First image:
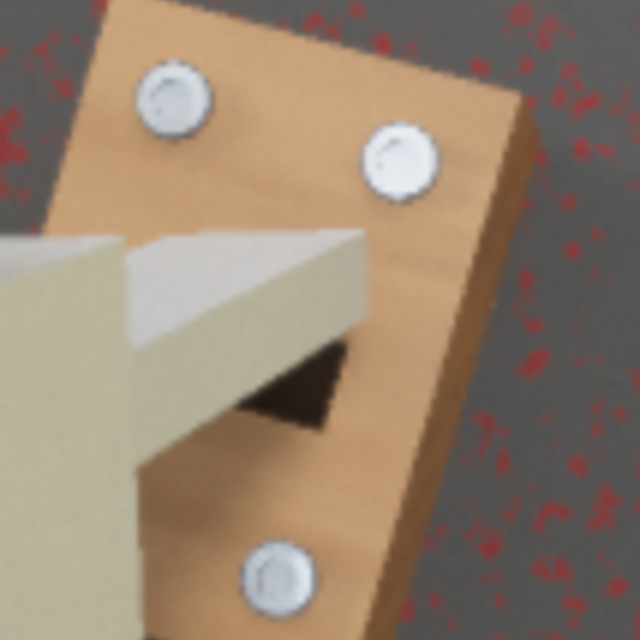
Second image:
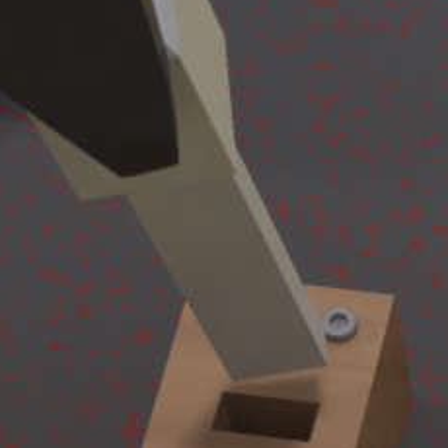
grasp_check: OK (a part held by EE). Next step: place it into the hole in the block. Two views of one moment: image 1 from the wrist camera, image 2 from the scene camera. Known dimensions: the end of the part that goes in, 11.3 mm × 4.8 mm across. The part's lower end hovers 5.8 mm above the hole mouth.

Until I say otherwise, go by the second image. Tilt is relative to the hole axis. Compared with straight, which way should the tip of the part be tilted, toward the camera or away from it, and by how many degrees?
Toward the camera, 9°

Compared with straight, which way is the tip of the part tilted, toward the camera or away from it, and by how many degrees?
Away from the camera, 9°

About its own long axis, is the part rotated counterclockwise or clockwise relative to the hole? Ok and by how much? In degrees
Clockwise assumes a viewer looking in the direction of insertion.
counterclockwise, 17°

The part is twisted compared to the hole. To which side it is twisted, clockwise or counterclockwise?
Counterclockwise

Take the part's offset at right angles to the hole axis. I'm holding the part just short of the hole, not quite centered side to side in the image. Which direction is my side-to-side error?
Rightward.

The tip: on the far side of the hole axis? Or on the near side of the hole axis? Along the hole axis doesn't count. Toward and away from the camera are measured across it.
far side

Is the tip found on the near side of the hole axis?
no

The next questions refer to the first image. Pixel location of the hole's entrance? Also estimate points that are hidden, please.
(239, 360)

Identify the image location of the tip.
(268, 275)

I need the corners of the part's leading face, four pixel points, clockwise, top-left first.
(170, 234), (365, 229), (368, 316), (173, 319)

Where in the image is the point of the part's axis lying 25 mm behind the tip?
(163, 328)

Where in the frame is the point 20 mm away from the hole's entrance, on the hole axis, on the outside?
(186, 344)

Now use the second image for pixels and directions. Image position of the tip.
(278, 355)

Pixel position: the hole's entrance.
(265, 416)

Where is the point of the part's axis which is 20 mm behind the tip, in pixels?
(241, 286)

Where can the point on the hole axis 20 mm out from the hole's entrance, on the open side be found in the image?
(241, 322)

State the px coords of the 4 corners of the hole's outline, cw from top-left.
(221, 391), (320, 403), (309, 442), (210, 430)

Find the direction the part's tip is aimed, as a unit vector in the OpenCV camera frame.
[0.07, 0.40, 0.91]

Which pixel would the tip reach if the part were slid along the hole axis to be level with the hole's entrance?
(284, 381)

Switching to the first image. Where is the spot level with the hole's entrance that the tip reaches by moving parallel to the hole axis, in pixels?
(281, 281)

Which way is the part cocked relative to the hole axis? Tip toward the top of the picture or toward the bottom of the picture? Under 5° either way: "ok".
up
